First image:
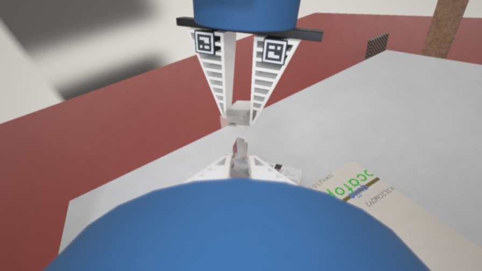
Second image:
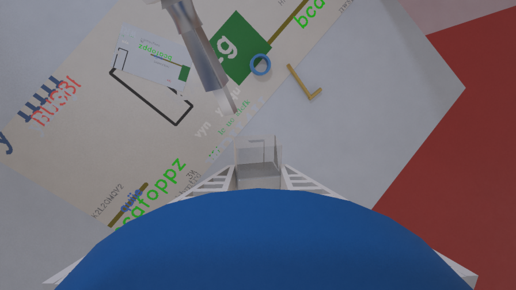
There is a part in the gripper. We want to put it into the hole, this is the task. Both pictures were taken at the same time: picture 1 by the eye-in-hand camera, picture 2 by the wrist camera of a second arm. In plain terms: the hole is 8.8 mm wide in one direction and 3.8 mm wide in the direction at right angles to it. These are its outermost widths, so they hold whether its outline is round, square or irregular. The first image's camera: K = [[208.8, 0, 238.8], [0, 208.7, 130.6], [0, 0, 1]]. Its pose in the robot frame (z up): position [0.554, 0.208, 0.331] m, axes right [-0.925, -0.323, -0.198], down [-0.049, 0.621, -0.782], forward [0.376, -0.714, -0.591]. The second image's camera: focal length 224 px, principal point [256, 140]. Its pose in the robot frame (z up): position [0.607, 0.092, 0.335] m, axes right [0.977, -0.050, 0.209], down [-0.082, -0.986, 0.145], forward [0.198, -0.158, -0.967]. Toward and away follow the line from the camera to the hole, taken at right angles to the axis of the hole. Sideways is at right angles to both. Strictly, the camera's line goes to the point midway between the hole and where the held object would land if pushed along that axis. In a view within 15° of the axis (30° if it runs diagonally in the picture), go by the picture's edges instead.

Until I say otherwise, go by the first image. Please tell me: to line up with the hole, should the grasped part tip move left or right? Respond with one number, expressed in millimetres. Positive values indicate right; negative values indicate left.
-13.5

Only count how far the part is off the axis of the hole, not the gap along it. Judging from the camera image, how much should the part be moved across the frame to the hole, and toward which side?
13.5 mm toward the left

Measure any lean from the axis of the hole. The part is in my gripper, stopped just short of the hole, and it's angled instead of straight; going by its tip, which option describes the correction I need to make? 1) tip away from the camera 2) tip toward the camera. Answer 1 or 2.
2

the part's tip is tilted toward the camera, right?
no

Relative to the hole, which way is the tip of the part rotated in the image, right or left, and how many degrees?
Left, 9 degrees

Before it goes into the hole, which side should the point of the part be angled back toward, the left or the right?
It should be angled back toward the right.

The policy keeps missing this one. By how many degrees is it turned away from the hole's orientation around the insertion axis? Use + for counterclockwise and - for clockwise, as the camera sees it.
-29°

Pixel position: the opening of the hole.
[232, 124]

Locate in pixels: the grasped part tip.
[240, 139]

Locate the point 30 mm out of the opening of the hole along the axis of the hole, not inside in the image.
[217, 141]

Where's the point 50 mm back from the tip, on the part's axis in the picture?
[240, 165]

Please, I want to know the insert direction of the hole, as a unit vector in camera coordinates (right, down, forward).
[0.36, -0.45, 0.82]

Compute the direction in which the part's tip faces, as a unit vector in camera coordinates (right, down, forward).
[0.01, -0.28, 0.96]

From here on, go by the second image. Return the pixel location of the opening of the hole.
[256, 140]

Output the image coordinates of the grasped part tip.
[230, 113]

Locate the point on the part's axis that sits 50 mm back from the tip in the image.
[178, 3]

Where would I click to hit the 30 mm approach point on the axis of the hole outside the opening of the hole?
[256, 79]

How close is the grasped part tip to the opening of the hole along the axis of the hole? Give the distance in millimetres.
13.0 mm

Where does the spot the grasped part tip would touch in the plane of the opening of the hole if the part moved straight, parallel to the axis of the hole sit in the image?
[231, 137]

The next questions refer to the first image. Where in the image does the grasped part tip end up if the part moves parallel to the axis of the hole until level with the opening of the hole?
[245, 132]

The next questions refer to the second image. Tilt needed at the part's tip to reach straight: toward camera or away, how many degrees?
Toward, 14°

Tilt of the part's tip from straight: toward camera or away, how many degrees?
Away, 14°
